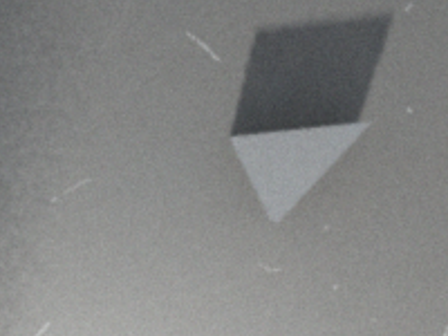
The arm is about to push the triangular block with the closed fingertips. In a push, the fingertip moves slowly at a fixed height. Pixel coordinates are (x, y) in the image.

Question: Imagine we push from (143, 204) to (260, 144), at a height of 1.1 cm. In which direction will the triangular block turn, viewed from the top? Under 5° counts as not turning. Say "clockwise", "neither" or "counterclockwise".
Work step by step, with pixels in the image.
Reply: In the image, it goes mostly right.
The center of mass is at (289, 160).
The push's line passes above the center of mass.
Pushing right, above the center of mass, turns it clockwise.
Answer: clockwise
